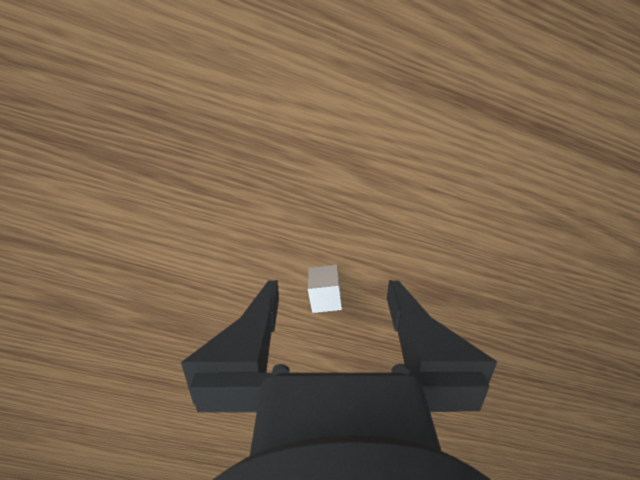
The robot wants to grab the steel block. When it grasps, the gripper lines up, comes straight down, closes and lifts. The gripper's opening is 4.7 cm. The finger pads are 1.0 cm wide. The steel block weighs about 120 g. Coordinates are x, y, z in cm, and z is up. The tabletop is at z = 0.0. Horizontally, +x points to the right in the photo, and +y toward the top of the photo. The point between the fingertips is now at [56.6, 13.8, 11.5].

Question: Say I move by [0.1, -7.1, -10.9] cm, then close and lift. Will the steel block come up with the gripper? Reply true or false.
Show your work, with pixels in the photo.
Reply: Open fingertips: [298, 272] and [357, 272]
Their height above the table: 0.5 cm
Way in: clear.
The fingers overlap it by 2.2 cm from their tips.
Width at the pads: 2.3 cm
Once gripped, the pads press on it head-on.
Weight: about 120 g
Center of mass: [324, 288], 1.0 cm horizontally from the middle of where it's gripped
The pads can hold that.
Answer: true
